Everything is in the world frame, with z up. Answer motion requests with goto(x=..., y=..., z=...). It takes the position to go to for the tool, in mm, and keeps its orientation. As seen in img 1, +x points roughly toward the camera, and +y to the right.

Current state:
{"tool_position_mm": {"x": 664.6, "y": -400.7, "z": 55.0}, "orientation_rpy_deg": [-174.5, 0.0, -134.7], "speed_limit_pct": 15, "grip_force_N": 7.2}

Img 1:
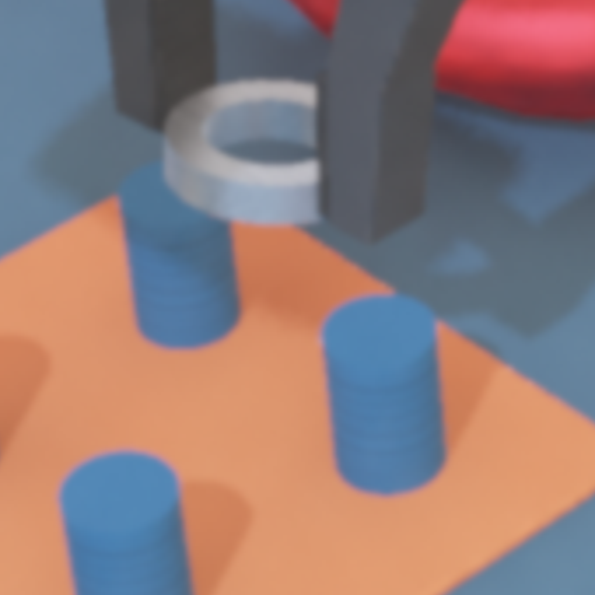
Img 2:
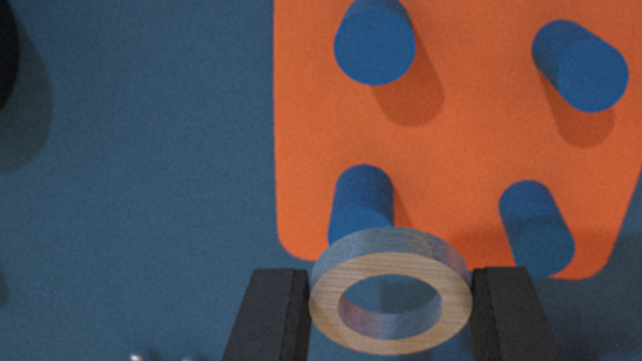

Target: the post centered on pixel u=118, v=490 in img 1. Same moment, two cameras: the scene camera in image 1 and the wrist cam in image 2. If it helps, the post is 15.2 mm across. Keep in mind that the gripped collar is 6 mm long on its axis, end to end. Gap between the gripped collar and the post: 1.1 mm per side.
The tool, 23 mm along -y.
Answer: goto(x=664.6, y=-423.7, z=55.0)
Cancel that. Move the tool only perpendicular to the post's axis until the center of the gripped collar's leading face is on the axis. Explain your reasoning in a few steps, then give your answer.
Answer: Now at {"x": 664.6, "y": -400.7, "z": 55.0}
Move by {"x": 25.3, "y": -21.5, "z": 0.0}
x: 664.6 + 25.3 = 689.9
y: -400.7 - 21.5 = -422.2
z: 55.0 + 0.0 = 55.0
=> goto(x=689.9, y=-422.2, z=55.0)
